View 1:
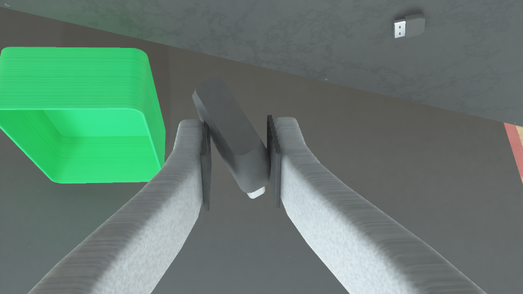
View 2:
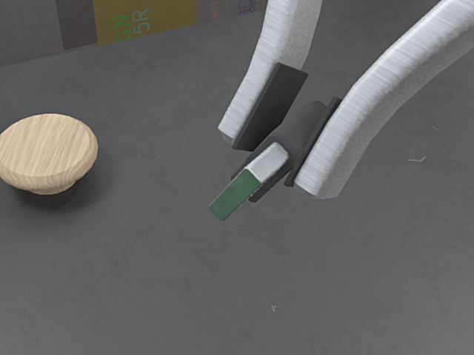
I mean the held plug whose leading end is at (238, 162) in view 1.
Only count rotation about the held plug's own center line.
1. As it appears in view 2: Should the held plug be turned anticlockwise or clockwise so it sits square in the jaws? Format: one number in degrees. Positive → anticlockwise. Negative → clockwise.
27
